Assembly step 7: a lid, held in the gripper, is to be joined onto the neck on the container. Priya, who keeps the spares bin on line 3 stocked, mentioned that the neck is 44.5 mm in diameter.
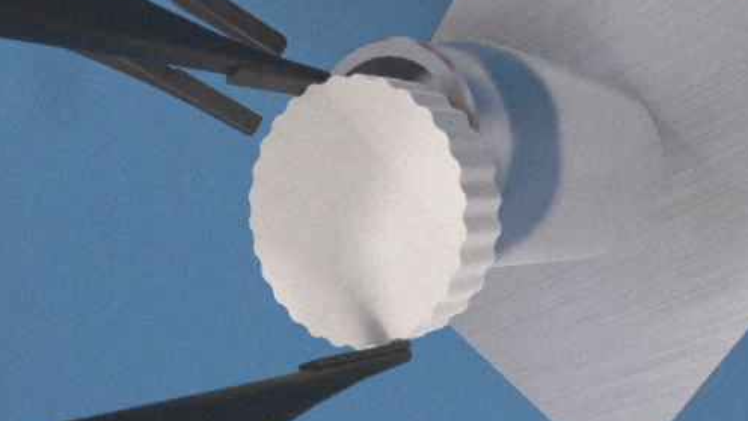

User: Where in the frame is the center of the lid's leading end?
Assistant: [384, 209]

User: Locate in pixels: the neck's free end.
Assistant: [380, 147]

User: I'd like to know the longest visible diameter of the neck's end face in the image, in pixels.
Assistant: 214 px

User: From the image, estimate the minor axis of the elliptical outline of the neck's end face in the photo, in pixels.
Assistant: 169 px

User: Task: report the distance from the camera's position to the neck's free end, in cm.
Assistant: 16.7 cm

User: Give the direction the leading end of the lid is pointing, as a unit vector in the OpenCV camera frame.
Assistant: [0.63, -0.05, 0.78]

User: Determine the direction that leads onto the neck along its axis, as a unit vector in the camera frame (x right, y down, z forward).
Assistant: [0.65, 0.00, 0.76]

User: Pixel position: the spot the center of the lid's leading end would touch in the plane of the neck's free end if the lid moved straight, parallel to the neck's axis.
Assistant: [389, 209]

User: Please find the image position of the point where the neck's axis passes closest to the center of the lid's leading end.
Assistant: [376, 147]

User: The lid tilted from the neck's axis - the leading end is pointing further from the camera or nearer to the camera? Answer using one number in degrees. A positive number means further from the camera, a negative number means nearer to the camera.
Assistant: 1

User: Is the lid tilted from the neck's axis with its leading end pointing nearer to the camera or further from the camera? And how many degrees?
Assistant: Further, 1 degree

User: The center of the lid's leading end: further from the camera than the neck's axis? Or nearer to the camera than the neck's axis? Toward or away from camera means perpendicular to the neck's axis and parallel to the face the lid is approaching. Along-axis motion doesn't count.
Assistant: Nearer

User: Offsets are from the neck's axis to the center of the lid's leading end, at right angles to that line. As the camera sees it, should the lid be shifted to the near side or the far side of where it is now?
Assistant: the far side

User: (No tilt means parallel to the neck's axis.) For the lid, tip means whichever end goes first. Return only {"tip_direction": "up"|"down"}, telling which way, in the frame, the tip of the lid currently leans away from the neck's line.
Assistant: {"tip_direction": "up"}

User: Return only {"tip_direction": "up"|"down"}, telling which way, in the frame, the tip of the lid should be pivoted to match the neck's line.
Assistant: {"tip_direction": "down"}
